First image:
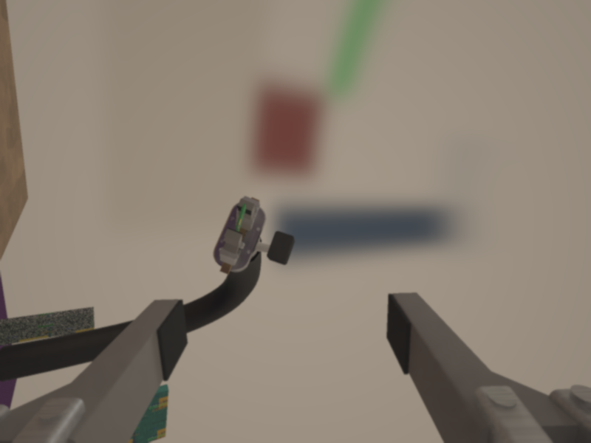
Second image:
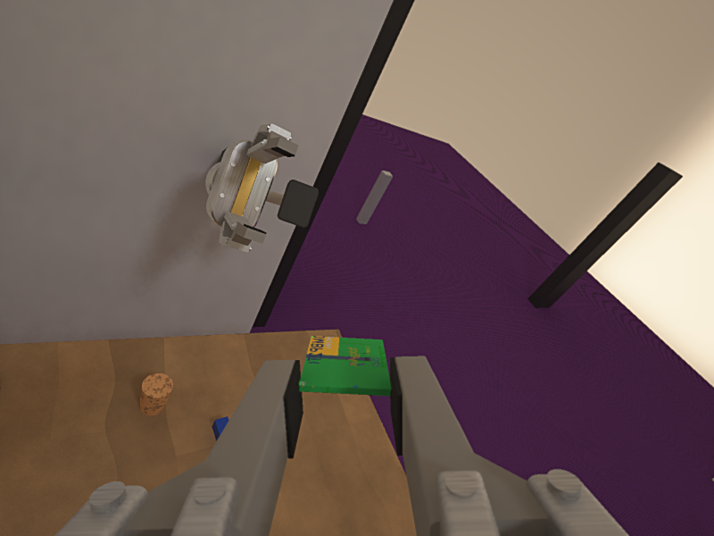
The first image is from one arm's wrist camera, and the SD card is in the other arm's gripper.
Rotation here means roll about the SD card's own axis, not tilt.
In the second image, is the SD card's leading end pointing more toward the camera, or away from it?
Away

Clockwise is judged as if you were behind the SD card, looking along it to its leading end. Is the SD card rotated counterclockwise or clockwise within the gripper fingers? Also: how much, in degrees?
Clockwise, 5.1 degrees

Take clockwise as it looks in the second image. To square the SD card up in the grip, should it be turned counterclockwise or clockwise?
Counterclockwise

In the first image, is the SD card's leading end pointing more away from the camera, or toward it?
Toward
